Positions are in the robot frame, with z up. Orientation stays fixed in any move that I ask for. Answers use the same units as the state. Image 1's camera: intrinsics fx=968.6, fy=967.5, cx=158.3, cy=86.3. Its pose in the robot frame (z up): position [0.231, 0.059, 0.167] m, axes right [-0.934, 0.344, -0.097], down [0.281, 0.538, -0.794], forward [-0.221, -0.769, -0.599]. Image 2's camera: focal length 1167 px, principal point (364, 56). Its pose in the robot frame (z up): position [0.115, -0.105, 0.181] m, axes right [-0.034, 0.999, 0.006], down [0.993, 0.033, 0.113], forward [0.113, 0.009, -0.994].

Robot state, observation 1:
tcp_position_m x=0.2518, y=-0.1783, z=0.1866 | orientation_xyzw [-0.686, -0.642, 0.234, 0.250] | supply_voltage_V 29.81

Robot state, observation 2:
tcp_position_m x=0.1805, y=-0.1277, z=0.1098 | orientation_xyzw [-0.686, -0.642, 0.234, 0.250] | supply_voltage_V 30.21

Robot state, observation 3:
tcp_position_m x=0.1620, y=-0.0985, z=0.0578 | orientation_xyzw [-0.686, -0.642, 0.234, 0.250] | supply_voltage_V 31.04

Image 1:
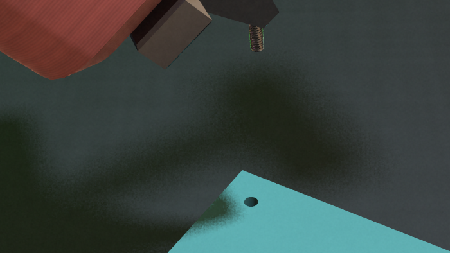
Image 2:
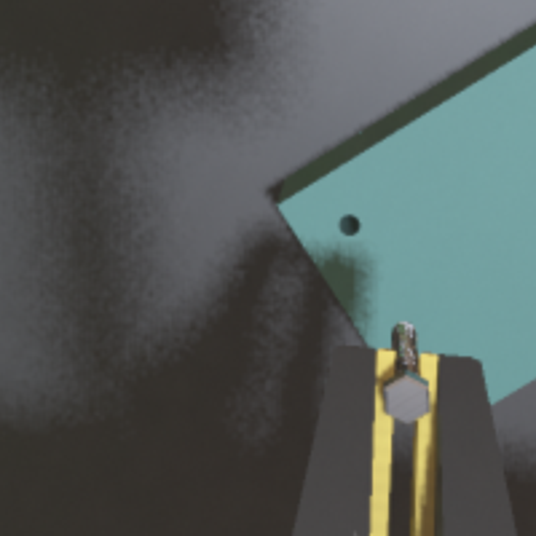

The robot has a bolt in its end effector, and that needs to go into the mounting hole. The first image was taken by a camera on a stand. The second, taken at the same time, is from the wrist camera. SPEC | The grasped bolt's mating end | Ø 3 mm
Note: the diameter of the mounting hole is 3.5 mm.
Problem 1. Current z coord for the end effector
0.0578 m

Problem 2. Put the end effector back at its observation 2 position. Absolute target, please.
x=0.1805, y=-0.1277, z=0.1098

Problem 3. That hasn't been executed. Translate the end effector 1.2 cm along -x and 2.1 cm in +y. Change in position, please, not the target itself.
x=-0.0120, y=0.0210, z=0.0000
